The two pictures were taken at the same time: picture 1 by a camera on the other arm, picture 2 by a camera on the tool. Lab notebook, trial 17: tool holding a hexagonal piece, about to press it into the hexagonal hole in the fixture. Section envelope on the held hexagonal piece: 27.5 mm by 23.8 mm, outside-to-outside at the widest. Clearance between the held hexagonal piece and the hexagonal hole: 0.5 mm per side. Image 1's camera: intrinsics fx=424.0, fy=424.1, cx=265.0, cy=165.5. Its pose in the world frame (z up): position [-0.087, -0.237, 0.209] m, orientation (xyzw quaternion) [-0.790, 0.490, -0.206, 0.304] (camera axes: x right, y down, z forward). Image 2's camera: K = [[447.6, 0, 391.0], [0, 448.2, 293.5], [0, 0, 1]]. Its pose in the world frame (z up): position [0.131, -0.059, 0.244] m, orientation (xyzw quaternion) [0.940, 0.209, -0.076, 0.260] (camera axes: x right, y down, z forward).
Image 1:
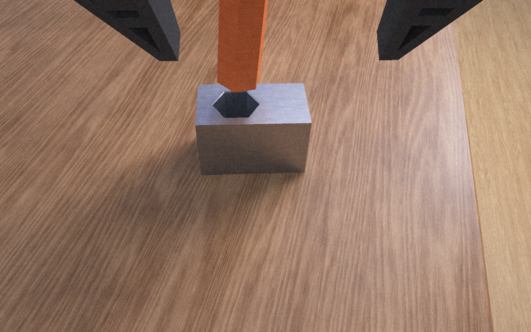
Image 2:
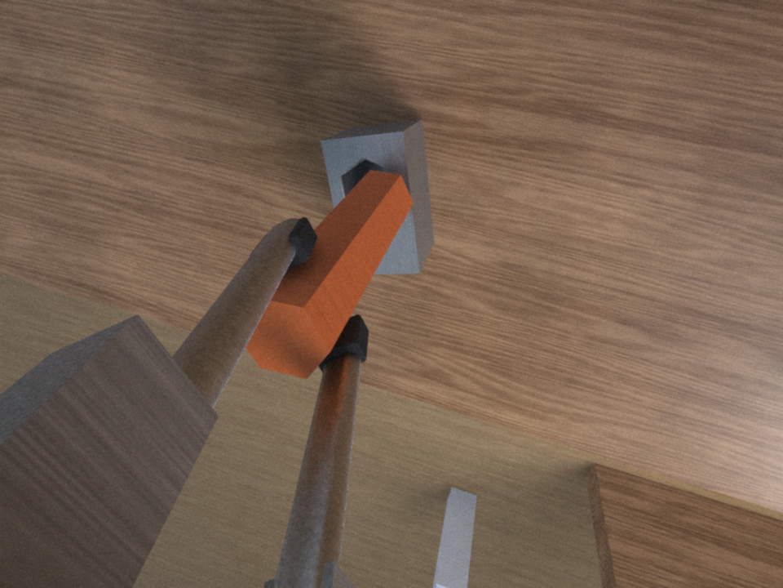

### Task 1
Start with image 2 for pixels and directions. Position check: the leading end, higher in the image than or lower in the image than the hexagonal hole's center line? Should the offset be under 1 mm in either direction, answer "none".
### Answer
none
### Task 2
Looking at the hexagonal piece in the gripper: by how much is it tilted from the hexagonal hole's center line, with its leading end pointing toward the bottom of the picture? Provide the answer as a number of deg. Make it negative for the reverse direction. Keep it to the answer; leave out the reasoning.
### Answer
-4.4
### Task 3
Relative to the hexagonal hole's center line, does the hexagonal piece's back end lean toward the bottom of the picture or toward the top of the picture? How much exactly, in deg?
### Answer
4.4° down
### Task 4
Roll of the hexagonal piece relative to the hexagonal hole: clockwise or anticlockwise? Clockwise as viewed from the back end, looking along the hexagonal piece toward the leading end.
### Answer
Anticlockwise
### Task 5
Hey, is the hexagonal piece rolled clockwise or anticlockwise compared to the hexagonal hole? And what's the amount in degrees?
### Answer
16.5° anticlockwise
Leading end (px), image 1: (238, 79)
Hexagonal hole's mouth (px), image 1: (236, 103)
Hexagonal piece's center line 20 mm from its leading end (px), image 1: (240, 50)
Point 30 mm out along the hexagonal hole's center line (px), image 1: (234, 61)
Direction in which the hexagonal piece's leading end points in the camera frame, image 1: [-0.11, 0.68, 0.72]
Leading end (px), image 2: (383, 198)
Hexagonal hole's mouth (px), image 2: (367, 189)
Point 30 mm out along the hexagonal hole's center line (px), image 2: (346, 207)
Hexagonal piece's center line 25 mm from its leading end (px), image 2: (367, 219)
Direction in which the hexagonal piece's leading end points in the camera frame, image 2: [0.24, -0.52, 0.82]
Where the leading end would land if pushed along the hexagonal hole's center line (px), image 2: (389, 191)
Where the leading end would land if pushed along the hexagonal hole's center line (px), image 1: (239, 93)
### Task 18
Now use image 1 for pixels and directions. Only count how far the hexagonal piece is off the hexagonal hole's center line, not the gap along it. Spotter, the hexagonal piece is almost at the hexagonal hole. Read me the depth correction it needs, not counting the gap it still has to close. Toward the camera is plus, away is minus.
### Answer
+10.7 mm
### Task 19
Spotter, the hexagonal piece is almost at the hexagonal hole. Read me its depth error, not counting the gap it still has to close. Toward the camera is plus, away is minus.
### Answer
-10.7 mm
